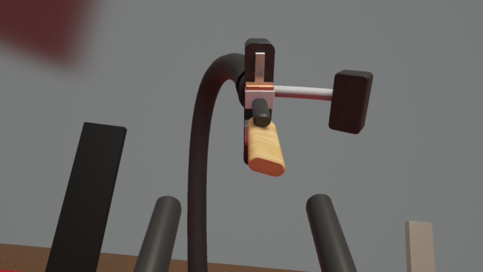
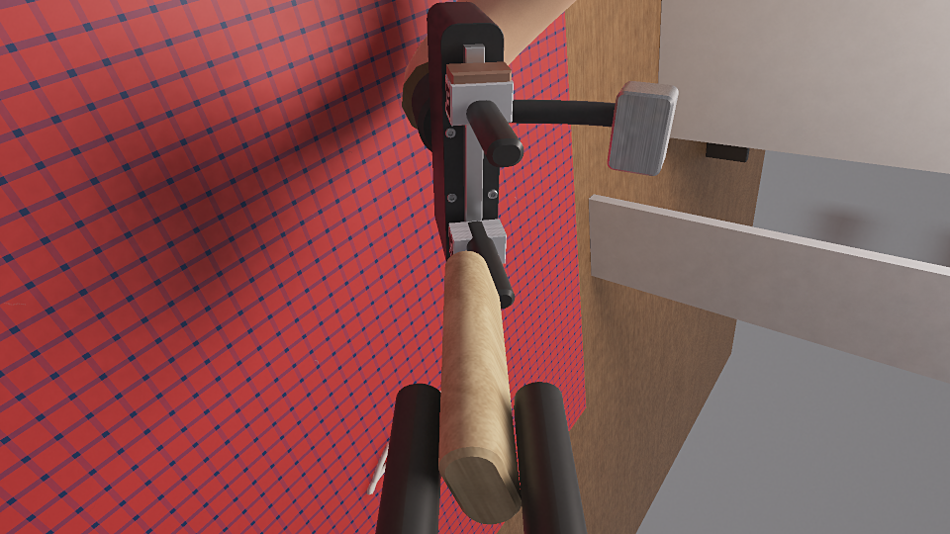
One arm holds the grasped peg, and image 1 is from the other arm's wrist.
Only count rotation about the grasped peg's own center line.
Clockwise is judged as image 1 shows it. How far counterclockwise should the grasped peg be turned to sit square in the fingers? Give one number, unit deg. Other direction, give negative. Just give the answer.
18
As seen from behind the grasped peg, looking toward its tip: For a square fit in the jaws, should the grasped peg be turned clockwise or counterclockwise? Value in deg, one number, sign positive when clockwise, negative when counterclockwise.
18
